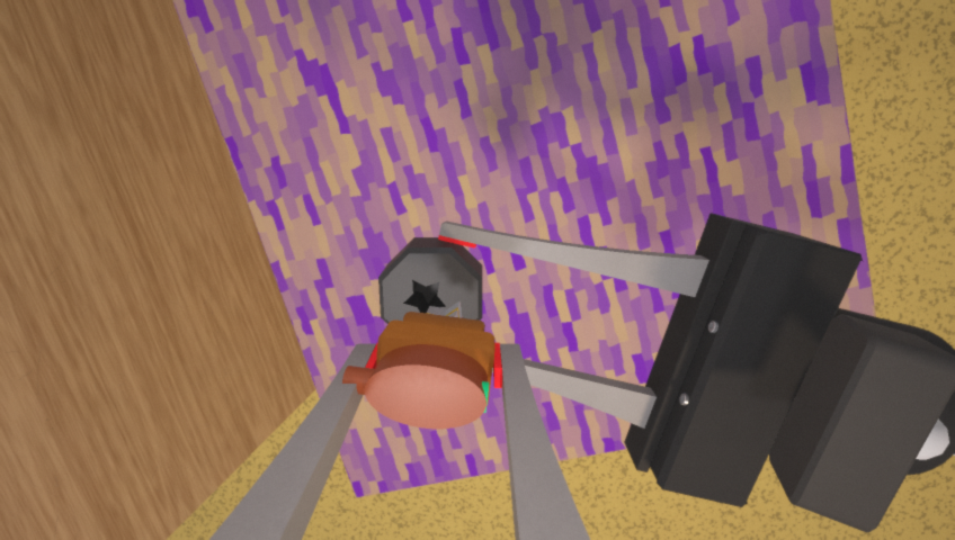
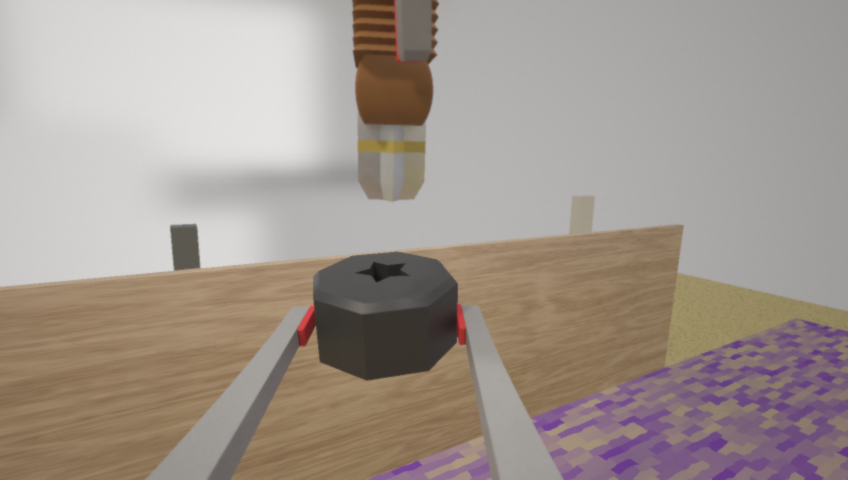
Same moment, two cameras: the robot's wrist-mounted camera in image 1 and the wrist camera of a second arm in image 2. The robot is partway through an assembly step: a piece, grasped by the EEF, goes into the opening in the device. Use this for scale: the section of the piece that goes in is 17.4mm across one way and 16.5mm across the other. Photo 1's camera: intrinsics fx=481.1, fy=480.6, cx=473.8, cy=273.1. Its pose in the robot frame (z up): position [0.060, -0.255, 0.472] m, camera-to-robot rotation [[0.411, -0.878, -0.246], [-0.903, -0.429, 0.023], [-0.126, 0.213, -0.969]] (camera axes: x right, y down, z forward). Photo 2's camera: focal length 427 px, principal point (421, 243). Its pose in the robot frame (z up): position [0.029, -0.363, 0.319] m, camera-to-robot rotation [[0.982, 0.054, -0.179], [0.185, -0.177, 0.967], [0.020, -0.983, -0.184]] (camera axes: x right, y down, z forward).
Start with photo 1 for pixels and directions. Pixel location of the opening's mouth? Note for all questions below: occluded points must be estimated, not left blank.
(425, 298)

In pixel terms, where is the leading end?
(450, 318)

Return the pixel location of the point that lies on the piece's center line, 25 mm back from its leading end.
(442, 344)

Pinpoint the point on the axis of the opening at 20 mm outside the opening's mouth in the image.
(419, 316)

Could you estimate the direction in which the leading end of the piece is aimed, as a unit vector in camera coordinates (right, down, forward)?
[0.06, -0.22, 0.97]

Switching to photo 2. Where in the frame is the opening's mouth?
(384, 270)

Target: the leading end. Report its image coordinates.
(390, 198)

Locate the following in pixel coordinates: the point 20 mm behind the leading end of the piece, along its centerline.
(391, 121)

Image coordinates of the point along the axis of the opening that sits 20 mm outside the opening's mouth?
(381, 209)

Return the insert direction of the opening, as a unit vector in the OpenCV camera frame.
[0.01, 0.95, 0.31]

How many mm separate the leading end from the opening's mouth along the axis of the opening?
25.7 mm

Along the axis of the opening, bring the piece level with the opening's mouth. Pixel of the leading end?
(394, 285)

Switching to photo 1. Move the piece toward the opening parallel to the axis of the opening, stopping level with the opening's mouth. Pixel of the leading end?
(454, 295)

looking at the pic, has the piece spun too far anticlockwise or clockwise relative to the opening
anticlockwise

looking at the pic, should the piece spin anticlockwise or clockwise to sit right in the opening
clockwise

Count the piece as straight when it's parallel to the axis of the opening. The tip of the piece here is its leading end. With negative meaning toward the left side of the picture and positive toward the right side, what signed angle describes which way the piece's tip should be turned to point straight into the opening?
-4°

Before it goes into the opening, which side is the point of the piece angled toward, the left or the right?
It's angled toward the right.

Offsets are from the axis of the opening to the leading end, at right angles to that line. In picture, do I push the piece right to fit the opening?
No

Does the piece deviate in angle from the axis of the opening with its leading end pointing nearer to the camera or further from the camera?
further

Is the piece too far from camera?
No

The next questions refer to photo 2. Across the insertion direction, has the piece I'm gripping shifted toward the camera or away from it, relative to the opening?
It has shifted toward the camera.

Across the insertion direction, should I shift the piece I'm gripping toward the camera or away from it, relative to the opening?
I should shift it away from the camera.
